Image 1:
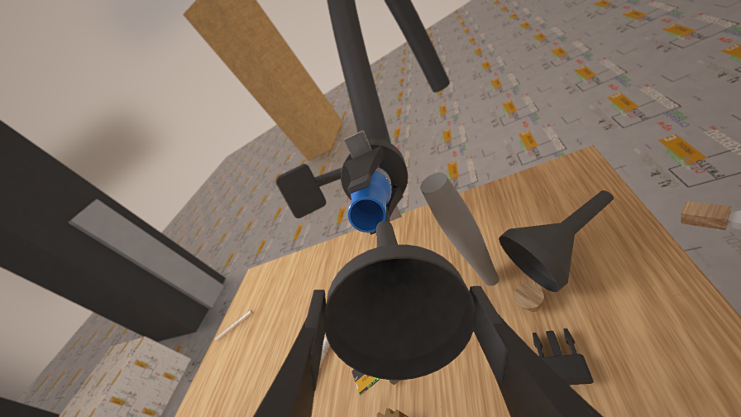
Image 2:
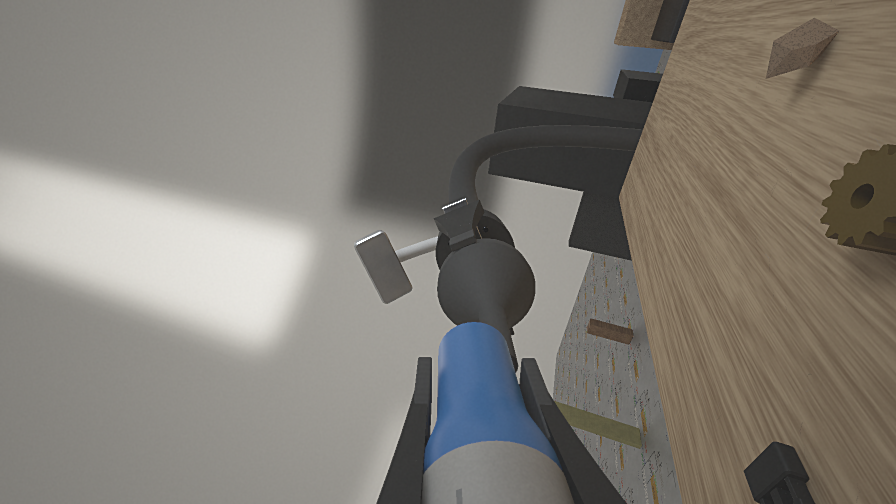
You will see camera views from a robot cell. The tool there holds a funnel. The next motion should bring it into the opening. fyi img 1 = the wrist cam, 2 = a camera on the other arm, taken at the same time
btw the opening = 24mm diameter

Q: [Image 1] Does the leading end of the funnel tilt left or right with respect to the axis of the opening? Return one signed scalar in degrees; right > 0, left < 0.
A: -4.2

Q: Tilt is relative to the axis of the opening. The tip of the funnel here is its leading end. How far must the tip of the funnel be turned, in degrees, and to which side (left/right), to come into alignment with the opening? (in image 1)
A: 4.2 degrees, right

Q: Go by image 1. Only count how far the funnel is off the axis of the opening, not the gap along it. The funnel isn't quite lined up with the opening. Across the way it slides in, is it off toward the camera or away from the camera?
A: away

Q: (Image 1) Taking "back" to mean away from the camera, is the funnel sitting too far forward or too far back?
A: too far back
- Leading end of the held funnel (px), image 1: x=384, y=228
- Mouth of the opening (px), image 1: x=366, y=215
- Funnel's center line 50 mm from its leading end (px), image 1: x=390, y=265
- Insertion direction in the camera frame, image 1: [0.07, -0.33, 0.94]
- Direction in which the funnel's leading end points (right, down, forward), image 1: [0.00, -0.33, 0.94]
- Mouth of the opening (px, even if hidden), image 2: x=473, y=352
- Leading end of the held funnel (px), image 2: x=503, y=366
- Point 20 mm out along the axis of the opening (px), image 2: x=469, y=325
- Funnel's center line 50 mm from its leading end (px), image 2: x=491, y=313
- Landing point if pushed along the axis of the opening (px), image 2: x=504, y=369
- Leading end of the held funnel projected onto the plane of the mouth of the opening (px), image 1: x=384, y=226
